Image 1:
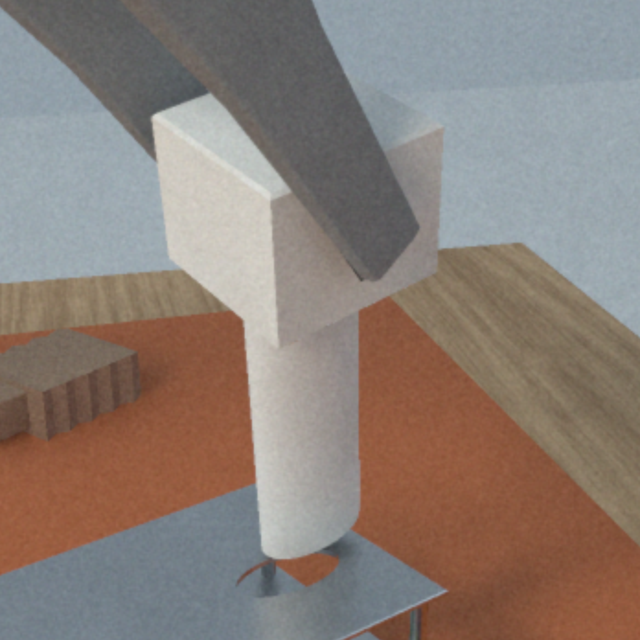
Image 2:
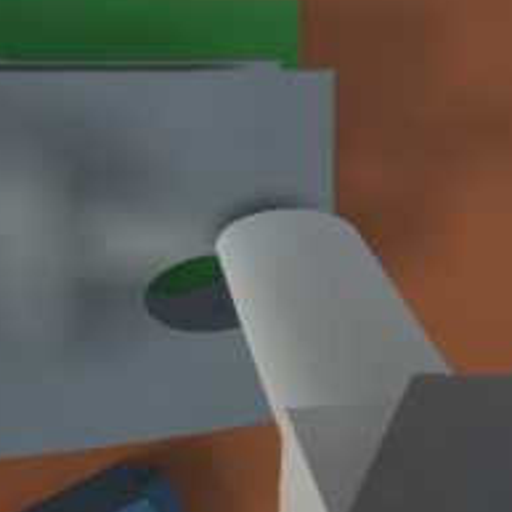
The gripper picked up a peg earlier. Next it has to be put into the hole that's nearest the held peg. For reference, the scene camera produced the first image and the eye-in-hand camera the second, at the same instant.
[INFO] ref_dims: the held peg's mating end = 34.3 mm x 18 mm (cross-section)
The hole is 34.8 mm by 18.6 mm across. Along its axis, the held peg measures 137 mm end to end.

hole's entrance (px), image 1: (288, 572)
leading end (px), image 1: (310, 527)
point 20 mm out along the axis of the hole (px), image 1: (287, 512)
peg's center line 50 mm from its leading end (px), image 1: (306, 403)
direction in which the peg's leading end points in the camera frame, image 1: [0.06, 0.75, 0.66]
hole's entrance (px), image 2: (216, 293)
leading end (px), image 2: (289, 244)
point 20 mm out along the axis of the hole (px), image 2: (248, 319)
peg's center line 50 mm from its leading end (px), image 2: (348, 362)
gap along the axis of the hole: 4 mm
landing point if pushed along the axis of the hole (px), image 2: (282, 240)
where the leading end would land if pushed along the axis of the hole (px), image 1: (311, 538)

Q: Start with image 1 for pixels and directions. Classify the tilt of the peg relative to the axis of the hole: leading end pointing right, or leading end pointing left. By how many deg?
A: right, 1°

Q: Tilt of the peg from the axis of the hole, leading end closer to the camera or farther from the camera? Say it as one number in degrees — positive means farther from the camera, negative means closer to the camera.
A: 17

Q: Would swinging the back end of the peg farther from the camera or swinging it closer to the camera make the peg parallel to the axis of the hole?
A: farther

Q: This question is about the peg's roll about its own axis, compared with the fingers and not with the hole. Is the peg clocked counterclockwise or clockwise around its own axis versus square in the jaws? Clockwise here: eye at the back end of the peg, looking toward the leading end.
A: clockwise

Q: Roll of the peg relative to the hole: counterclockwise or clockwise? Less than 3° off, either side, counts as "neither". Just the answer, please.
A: neither

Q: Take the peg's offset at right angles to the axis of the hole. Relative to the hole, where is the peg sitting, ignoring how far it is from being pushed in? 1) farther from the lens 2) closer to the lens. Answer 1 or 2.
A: 1

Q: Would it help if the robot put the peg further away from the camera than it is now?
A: No
